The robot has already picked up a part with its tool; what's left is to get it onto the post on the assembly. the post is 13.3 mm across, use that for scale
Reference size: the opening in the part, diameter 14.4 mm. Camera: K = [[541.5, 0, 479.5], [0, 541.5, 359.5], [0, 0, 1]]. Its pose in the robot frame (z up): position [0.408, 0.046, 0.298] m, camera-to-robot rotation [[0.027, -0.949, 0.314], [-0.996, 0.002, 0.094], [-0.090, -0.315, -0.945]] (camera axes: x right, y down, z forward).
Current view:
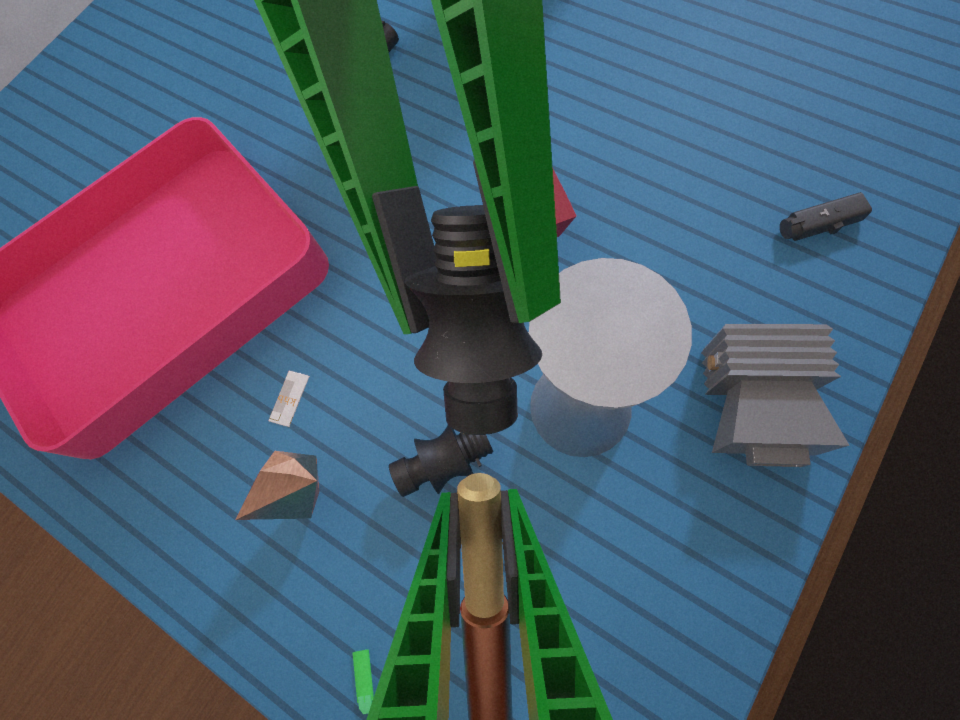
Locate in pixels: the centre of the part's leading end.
(481, 416)
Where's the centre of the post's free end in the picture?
(478, 482)
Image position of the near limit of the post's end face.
(479, 491)
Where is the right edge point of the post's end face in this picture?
(493, 481)
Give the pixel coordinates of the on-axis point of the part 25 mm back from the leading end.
(476, 336)
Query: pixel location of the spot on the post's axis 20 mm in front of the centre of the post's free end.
(475, 425)
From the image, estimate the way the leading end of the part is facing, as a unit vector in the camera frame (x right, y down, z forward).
[0.06, 0.92, 0.40]
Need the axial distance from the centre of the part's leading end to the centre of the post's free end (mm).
22.2
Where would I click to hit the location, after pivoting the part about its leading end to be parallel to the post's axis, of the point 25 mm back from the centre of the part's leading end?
(478, 336)
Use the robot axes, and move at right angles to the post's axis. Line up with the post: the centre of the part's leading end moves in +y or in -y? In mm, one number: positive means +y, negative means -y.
1.7
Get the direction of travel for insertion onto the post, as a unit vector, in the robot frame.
[-0.74, 0.00, -0.67]
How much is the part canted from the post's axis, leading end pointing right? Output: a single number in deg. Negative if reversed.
0.9
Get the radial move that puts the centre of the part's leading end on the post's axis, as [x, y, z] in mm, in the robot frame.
[-0.9, 1.7, 1.0]
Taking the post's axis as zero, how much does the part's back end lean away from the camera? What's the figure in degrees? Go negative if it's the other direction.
0.4
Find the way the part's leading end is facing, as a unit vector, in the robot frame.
[-0.74, -0.02, -0.67]
